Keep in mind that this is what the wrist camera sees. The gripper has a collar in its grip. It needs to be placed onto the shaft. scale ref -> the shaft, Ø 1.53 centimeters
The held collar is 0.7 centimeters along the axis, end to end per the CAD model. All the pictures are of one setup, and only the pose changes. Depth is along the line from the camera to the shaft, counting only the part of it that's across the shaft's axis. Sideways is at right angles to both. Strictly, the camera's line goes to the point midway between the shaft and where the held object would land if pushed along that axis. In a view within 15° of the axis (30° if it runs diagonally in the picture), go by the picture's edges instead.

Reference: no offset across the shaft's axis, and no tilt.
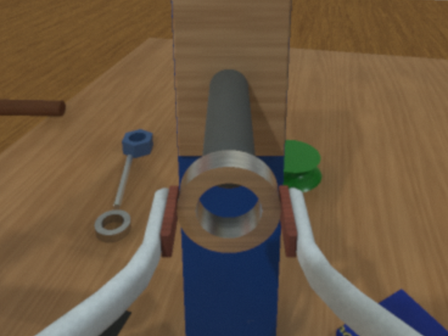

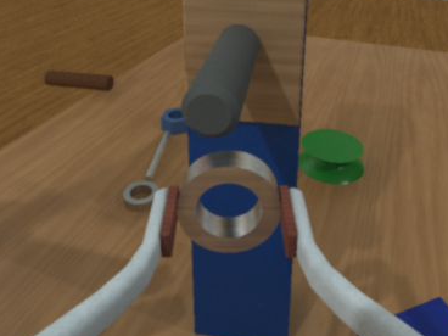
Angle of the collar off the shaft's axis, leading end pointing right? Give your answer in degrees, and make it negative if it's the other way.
-9
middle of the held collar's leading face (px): (228, 191)
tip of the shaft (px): (208, 114)
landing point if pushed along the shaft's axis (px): (230, 184)

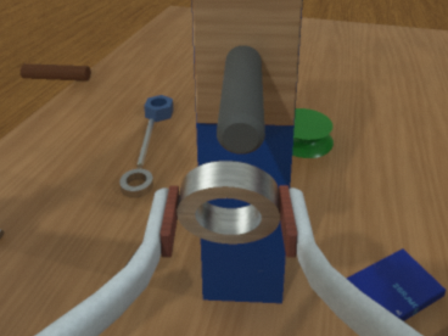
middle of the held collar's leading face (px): (229, 191)
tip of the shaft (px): (240, 138)
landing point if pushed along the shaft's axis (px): (233, 132)

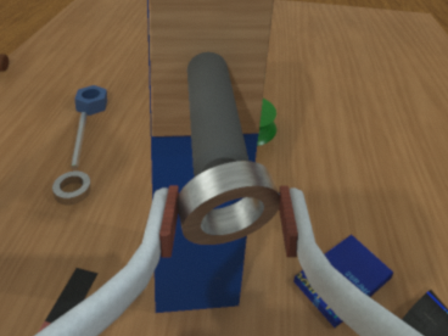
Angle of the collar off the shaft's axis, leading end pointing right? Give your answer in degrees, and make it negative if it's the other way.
-9
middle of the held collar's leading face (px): (224, 191)
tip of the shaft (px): (222, 173)
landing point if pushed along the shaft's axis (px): (222, 173)

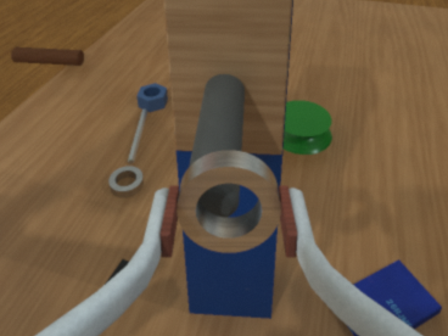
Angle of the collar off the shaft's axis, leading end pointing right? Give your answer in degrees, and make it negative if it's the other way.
-3
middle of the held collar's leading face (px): (228, 191)
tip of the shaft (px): (210, 206)
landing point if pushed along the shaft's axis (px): (229, 184)

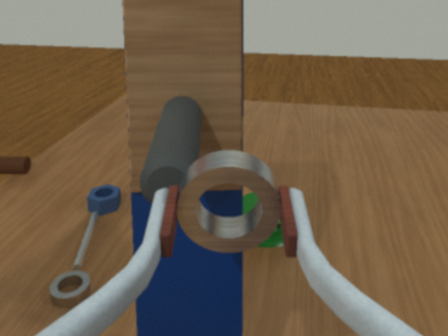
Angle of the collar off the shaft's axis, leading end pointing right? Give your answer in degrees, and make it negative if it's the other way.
2
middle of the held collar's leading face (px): (228, 191)
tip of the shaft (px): (167, 186)
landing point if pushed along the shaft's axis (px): (228, 184)

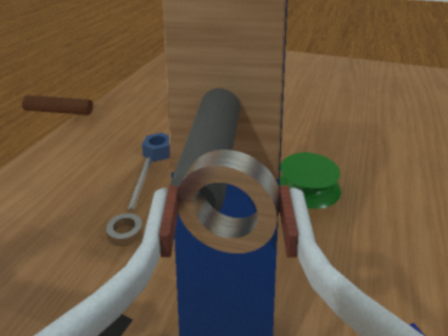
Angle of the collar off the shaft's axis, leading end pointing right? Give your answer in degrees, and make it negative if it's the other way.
8
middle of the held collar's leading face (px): (232, 192)
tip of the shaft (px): (194, 201)
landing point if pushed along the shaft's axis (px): (233, 187)

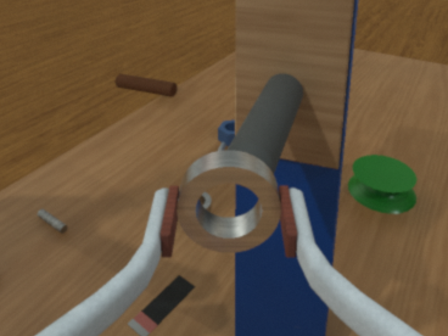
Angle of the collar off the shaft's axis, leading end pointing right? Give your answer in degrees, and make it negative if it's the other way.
-17
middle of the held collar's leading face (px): (228, 191)
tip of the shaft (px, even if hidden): (246, 170)
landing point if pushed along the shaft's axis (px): (244, 160)
